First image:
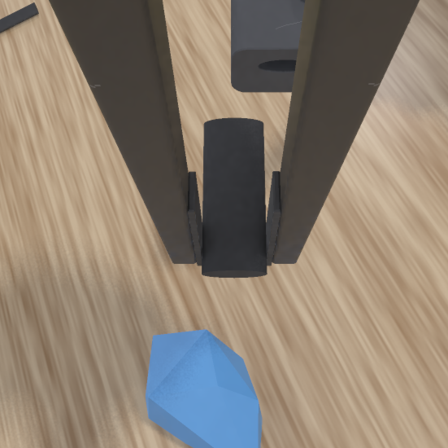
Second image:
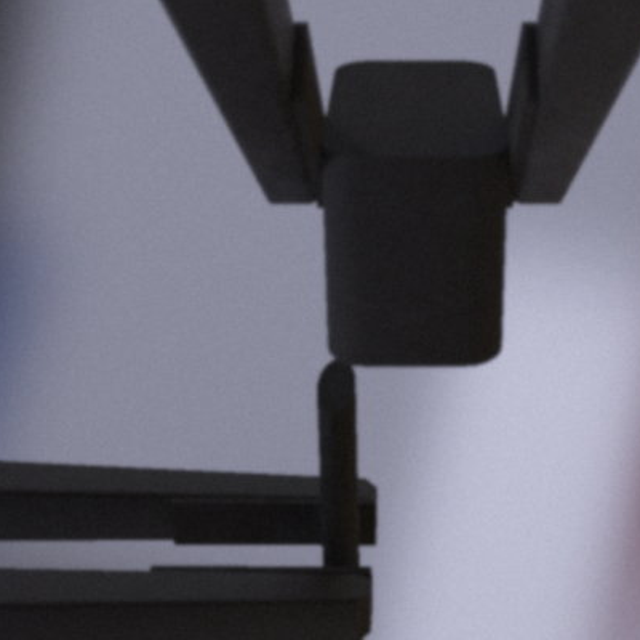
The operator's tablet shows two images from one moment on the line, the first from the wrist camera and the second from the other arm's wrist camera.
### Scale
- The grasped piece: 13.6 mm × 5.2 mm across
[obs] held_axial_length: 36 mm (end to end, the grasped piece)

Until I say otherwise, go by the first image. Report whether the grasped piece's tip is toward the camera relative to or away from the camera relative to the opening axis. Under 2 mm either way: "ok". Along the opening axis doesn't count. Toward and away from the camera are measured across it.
Toward
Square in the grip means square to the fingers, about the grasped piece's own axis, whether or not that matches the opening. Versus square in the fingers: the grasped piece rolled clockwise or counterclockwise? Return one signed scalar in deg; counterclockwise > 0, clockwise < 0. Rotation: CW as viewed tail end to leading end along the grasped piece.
0
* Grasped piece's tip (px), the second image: (336, 384)
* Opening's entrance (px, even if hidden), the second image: (394, 289)
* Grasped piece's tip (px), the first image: (233, 123)
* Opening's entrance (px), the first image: (285, 66)
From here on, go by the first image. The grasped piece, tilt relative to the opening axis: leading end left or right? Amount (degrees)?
0°
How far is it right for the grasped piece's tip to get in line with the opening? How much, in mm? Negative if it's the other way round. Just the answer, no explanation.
12.5
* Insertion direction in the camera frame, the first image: [0.00, -0.94, 0.35]
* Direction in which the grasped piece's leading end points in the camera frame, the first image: [0.00, -0.94, 0.35]
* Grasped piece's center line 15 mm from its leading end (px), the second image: (338, 477)
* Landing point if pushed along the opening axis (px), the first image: (233, 45)
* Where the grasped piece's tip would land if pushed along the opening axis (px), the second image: (332, 241)
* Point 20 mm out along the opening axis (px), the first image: (287, 136)
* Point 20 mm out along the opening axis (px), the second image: (395, 432)
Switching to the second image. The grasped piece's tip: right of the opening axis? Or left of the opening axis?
Left
